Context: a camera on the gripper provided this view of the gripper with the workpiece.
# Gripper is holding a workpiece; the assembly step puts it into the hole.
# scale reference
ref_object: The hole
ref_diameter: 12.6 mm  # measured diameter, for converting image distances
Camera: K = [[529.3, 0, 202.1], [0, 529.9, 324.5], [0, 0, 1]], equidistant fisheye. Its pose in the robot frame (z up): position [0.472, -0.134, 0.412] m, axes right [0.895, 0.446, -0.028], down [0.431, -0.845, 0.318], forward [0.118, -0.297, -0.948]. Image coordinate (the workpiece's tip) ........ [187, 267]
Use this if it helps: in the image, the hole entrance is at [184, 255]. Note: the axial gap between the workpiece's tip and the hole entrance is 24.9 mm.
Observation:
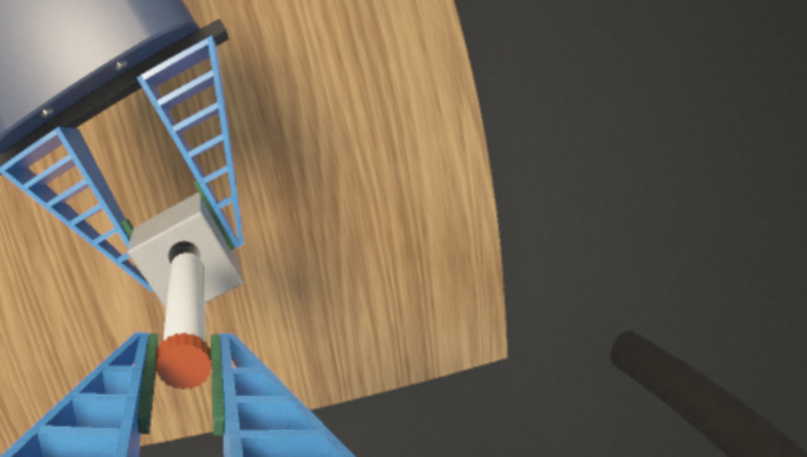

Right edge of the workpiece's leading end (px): [202, 267]
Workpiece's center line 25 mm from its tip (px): [186, 304]
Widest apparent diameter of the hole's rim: 33 px
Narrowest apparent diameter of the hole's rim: 30 px
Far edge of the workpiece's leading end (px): [187, 280]
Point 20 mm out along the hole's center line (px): [183, 279]
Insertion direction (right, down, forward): [-0.02, -0.52, 0.85]
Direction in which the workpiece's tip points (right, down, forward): [-0.01, -0.53, 0.85]
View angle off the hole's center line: 24°
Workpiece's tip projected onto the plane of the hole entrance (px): [188, 239]
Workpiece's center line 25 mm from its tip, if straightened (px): [186, 303]

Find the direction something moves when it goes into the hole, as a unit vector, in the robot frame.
[-0.14, 0.18, -0.97]

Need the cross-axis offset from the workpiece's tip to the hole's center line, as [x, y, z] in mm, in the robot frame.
[1.6, -6.7, -1.5]

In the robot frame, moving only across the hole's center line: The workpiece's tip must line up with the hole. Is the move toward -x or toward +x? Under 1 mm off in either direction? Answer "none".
+x

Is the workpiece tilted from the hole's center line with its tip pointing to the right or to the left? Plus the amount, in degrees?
1° right

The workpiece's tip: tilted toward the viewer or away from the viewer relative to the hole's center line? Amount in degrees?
1° toward

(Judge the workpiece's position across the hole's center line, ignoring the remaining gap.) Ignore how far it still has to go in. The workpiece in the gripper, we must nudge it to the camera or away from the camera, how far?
Away from the camera, 7.0 mm.

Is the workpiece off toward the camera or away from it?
toward

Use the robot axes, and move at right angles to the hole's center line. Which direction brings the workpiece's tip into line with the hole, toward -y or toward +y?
-y
